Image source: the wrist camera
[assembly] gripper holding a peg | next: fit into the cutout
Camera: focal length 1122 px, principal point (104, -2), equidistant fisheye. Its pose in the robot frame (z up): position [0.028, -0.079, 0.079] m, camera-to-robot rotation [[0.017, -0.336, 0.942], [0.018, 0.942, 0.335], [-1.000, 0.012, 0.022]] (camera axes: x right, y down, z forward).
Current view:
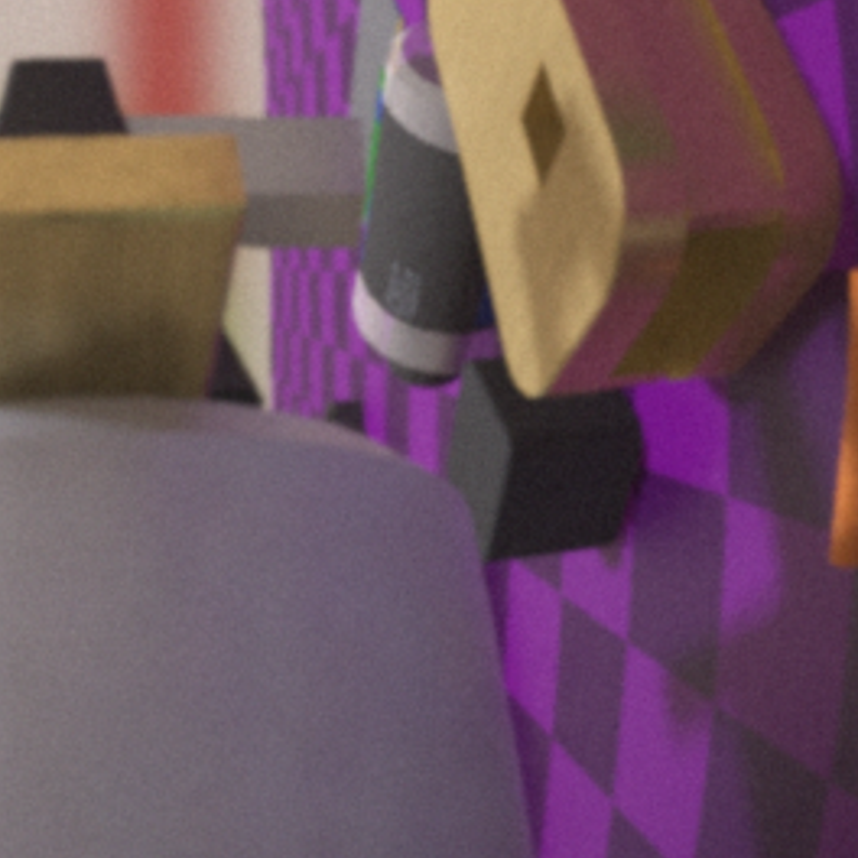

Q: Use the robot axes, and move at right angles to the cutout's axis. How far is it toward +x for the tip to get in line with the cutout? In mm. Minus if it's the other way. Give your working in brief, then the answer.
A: Move toward the bottom of the picture ≈ -6.1 mm, along [-0.47, 0.88, 0.00]
Move away from the viewer ≈ 2.6 mm, along [0.88, 0.47, 0.00]
x: -6.1 × -0.47 + 2.6 × 0.88 = 5.2 mm
Answer: 5.2
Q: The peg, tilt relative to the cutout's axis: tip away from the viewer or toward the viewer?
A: toward
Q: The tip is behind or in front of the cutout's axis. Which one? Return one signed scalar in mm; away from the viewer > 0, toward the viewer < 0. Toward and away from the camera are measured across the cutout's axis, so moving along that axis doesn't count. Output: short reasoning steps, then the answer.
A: Tip at (360, 183), cutout at (539, 124)
Gap along the axis ≈ 23.4 mm
Pushed straight in, it lands at (547, 175)
Its miss has a component of 7.4 px toward the viewer
Scale that way ≈ 2.9 px/mm
Offset = 7.4 / 2.9 = 2.6 mm
Answer: -2.6
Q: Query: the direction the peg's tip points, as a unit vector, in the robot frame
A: [-0.10, -0.02, -0.99]
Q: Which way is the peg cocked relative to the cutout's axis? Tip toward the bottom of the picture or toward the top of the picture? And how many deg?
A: 2° down
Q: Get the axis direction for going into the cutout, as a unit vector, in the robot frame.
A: [0.00, 0.00, -1.00]
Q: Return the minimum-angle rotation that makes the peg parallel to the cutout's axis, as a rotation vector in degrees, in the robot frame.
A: [1, -6, 0]
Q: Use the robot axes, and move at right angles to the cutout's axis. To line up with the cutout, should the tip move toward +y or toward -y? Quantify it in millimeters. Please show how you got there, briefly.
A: Move toward the bottom of the picture ≈ -6.1 mm, along [-0.47, 0.88, 0.00]
Move away from the viewer ≈ 2.6 mm, along [0.88, 0.47, 0.00]
y: -6.1 × 0.88 + 2.6 × 0.47 = -4.1 mm
Answer: 4.1 mm -y
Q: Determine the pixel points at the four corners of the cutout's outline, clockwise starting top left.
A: (539, 56), (564, 131), (537, 192), (516, 118)
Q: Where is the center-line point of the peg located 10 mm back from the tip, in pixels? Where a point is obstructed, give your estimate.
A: (274, 182)
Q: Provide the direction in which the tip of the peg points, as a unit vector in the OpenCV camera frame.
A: [0.99, 0.01, -0.12]
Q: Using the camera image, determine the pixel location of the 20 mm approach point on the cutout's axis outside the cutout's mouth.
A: (382, 130)
